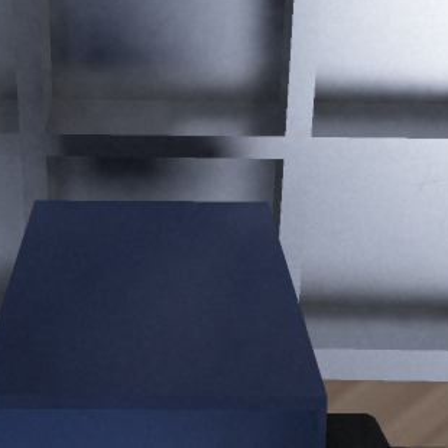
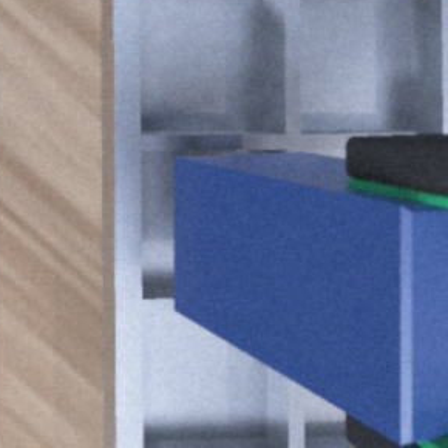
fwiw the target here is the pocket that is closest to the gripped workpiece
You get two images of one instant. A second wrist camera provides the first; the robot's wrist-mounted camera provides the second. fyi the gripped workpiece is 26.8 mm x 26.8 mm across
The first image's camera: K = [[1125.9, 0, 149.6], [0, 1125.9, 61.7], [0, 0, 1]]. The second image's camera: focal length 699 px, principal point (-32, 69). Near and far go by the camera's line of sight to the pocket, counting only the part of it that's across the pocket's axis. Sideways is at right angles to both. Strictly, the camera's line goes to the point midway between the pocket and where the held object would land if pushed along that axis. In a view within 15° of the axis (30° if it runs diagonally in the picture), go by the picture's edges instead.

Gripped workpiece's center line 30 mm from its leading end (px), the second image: (376, 275)

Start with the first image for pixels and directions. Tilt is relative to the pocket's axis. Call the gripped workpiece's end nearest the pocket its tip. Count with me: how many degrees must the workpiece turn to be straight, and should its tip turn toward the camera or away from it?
14 degrees, toward the camera.

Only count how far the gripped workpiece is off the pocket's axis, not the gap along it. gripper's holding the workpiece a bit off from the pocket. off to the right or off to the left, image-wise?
to the left

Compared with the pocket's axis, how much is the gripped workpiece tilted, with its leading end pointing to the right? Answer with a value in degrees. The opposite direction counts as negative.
-1

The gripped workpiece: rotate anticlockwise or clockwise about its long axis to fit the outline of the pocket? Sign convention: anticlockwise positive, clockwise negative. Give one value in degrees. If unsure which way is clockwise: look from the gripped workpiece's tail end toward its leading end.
0

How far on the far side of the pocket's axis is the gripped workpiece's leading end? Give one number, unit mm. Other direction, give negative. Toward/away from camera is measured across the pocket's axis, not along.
-0.1
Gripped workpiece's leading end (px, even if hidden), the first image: (150, 307)
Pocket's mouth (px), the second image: (214, 224)
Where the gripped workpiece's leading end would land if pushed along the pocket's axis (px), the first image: (152, 255)
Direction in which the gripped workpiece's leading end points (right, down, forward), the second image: [-0.28, 0.00, 0.96]
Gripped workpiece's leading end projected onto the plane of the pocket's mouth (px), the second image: (214, 216)
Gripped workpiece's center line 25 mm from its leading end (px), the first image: (150, 415)
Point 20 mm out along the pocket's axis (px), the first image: (162, 362)
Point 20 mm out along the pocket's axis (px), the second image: (261, 248)
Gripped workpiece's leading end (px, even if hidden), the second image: (237, 228)
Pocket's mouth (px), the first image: (163, 256)
